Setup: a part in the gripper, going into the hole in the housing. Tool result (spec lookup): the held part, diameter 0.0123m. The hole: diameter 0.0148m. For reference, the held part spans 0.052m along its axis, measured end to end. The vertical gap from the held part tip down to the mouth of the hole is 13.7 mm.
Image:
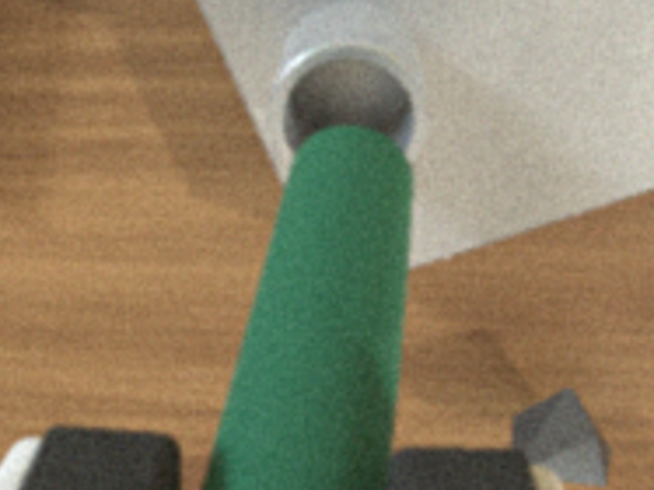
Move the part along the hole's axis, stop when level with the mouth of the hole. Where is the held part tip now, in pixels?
(353, 128)
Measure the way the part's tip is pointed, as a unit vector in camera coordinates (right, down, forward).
[0.21, -0.61, 0.76]
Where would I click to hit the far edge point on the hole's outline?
(346, 183)
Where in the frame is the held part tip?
(352, 175)
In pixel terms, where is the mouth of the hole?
(348, 122)
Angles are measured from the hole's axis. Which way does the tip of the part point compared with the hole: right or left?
Right
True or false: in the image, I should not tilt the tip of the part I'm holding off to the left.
False
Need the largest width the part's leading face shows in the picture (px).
106 px
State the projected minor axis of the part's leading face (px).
89 px
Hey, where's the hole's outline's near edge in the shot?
(350, 58)
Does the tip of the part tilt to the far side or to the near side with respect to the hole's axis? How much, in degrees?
near side, 9.8°
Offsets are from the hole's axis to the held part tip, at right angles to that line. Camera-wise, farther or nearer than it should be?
Farther
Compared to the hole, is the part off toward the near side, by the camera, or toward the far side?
Toward the far side, 0.7 mm.
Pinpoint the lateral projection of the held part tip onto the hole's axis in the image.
(346, 169)
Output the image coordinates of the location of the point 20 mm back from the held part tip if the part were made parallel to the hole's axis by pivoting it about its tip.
(348, 274)
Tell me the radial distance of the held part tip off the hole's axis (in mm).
0.9 mm
